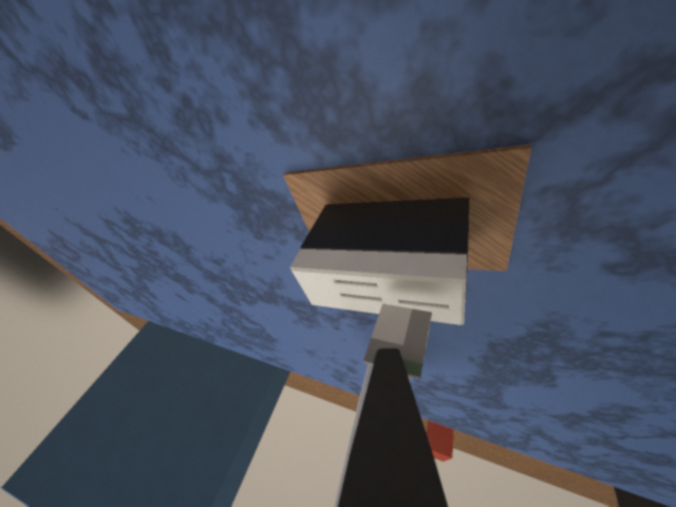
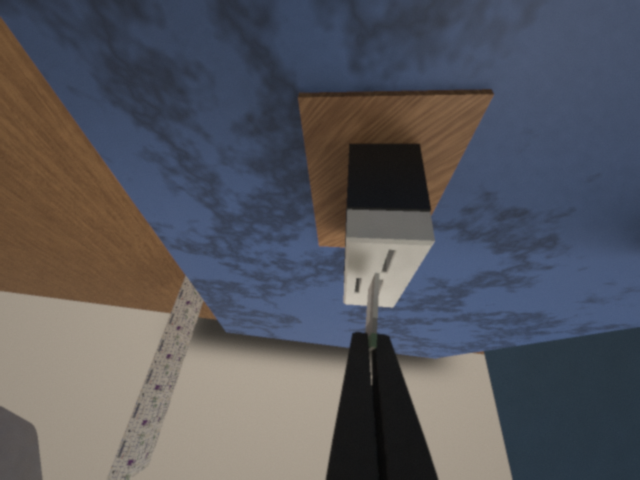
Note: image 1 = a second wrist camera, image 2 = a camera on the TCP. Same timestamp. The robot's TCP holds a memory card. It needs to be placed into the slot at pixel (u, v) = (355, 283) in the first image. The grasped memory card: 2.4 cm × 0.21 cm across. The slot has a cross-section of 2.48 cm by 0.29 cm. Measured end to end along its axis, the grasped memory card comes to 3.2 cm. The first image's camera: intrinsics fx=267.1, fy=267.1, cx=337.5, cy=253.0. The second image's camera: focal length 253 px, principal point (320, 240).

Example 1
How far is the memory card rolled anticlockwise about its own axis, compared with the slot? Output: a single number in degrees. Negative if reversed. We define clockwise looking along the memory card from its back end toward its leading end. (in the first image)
-2

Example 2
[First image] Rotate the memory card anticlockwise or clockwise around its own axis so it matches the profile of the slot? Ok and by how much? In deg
2 degrees anticlockwise
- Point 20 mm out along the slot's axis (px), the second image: (357, 319)
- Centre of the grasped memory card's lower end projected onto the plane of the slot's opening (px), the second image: (373, 267)
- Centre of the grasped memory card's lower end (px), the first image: (406, 308)
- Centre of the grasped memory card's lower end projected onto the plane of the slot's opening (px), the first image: (408, 295)
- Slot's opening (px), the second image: (357, 286)
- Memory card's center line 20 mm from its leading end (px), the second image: (371, 322)
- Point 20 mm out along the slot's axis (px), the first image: (343, 315)
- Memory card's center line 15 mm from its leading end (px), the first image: (399, 334)
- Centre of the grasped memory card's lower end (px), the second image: (373, 281)
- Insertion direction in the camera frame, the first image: [0.32, -0.71, 0.62]

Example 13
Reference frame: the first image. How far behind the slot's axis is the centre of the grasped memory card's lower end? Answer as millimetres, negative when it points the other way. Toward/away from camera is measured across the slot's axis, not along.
-3.2

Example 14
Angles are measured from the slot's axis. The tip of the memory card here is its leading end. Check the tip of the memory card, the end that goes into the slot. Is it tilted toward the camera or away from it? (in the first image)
Away from it

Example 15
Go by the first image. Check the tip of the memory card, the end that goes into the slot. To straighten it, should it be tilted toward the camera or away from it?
Toward the camera
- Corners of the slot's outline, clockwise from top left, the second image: (356, 278), (361, 278), (358, 293), (354, 292)
